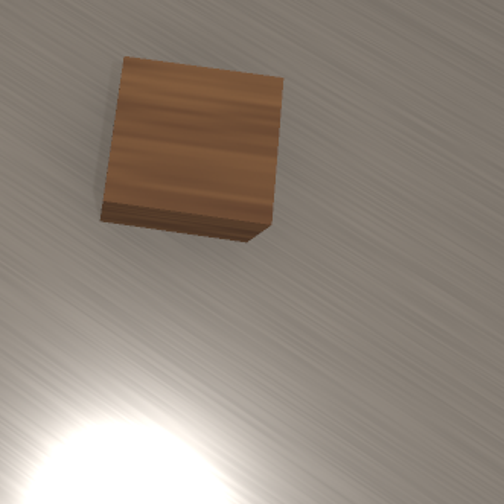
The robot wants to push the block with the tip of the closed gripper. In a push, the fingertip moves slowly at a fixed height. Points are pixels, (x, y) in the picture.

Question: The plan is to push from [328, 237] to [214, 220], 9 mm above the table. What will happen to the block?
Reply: It slides, and turns clockwise by about 30° (seen from above).

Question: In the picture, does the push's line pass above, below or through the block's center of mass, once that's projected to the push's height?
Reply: Below it

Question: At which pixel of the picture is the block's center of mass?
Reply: [187, 152]

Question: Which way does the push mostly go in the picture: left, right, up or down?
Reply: left
